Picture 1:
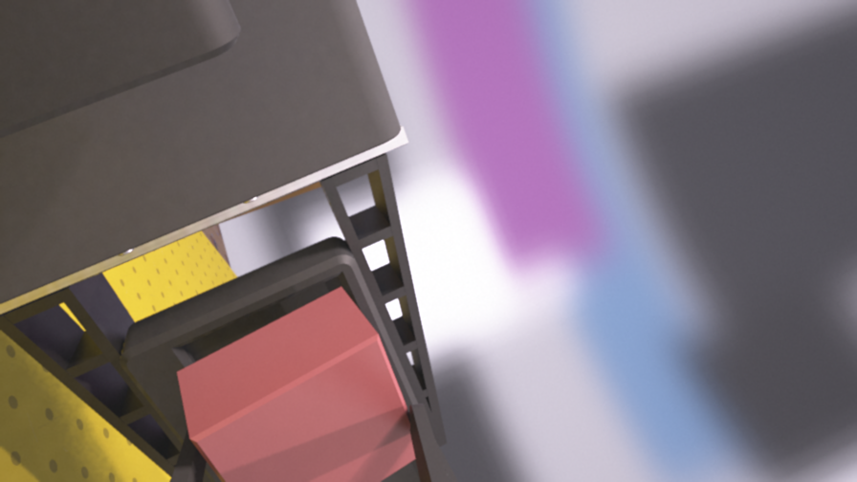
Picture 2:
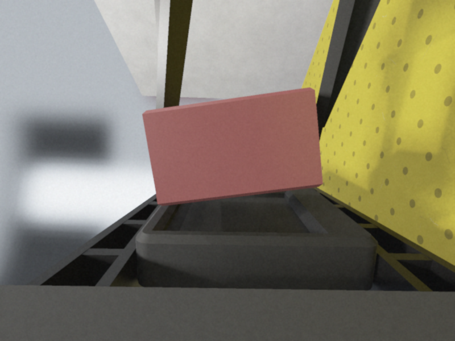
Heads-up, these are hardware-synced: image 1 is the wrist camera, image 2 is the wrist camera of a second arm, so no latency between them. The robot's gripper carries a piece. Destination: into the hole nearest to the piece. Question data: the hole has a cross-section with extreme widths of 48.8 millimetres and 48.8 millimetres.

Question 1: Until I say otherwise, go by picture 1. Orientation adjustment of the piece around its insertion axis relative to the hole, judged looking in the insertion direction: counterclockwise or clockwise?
counterclockwise
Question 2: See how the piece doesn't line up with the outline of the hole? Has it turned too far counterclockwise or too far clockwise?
clockwise
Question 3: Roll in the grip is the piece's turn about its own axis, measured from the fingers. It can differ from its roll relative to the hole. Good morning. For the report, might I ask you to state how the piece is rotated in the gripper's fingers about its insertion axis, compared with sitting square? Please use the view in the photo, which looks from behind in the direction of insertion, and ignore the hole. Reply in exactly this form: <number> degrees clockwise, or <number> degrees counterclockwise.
18.4 degrees counterclockwise
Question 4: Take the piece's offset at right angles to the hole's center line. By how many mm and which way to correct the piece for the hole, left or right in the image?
1.2 mm right
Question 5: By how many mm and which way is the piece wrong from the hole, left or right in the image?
1.2 mm left
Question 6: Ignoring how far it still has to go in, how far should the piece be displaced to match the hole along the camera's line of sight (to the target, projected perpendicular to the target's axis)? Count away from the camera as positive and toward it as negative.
+3.4 mm
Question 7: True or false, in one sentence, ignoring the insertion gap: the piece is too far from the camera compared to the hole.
False, it is not too far from the camera.
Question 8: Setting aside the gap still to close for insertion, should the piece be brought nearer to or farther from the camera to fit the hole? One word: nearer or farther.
farther
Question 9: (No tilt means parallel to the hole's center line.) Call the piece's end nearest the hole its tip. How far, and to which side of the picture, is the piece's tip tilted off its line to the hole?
9.1° to the left
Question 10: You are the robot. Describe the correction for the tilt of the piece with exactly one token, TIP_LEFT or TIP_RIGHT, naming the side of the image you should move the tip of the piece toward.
TIP_RIGHT
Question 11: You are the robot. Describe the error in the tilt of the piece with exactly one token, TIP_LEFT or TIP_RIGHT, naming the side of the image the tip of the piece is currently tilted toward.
TIP_LEFT
